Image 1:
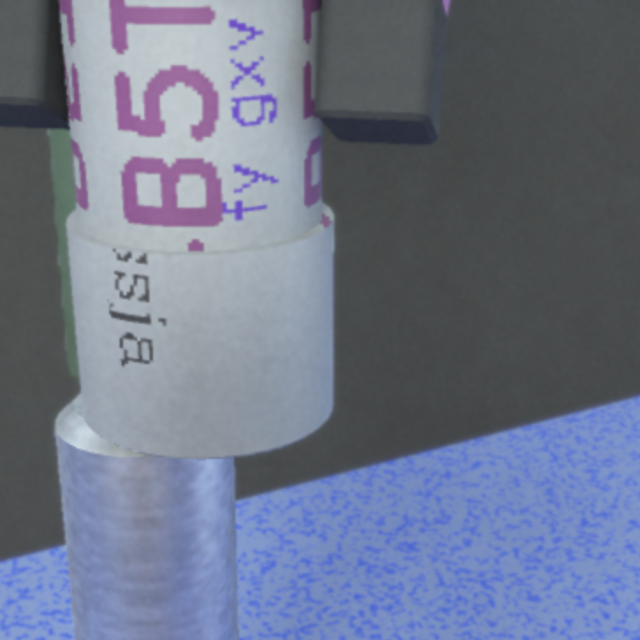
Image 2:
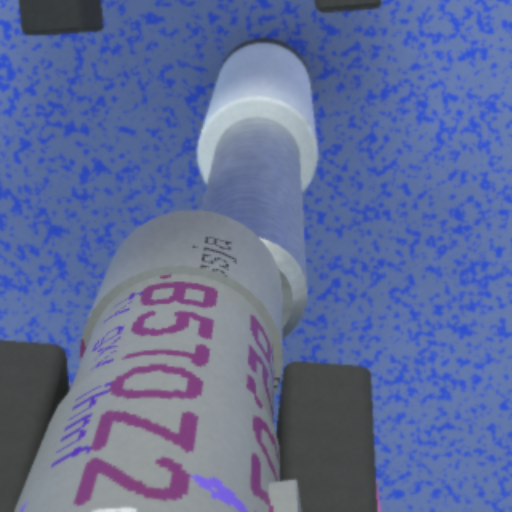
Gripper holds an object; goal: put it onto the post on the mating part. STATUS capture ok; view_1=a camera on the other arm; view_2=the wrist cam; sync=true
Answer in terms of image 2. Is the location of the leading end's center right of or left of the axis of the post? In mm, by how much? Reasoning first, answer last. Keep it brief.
Leading end at (194, 291), post at (244, 300)
Gap along the axis ≈ 0.2 mm
Pushed straight on, it lands at (194, 291)
Its miss has a component of 50.5 px left
Scale that way ≈ 7.43 px/mm
Offset = 50.5 / 7.43 = 6.8 mm
Answer: Left, 6.8 mm

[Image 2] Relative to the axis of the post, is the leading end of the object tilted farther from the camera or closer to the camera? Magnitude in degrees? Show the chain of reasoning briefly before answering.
Leading end at (194, 291)
30 mm back along its center line: (171, 414)
If it were straight, that would be at (169, 413)
The difference has a component of 0.7 px farther from the camera
At about 8.46 px/mm, that's 0.7 / 8.46 = 0.1 mm
Its back end leans asin(0.1 / 30) = 0° that way
Answer: 0°

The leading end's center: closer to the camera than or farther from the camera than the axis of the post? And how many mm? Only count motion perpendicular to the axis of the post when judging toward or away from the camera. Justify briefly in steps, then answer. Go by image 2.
Image 2: leading end at (194, 291), post at (244, 300)
Image 1: leading end at (209, 407), post at (143, 400)
Let g be the gap along the axis, d the offset away from image 2's camera, and s the offset to the right in image 2
s ≈ -6.8 mm
In image 2 it looks -0.6 mm out along the axis: 0.43 g + 0.9 d + 0.05 s = -0.6
In image 1 it looks -0.9 mm out along the axis: 0.92 g + 0.36 d + 0.15 s = -0.9
Solving: g = 0.3 mm, d = -0.4 mm
Answer: Closer, 0.4 mm
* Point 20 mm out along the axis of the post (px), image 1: (131, 195)
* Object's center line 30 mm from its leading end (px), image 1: (195, 81)
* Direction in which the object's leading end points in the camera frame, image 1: [0.00, 0.90, 0.44]
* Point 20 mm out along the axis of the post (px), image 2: (237, 375)
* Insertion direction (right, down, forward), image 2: [-0.02, -0.26, 0.96]
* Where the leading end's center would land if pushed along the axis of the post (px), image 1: (209, 409)

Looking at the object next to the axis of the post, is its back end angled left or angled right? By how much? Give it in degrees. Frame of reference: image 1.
0°

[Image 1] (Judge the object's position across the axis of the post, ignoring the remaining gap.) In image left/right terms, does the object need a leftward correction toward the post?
Yes
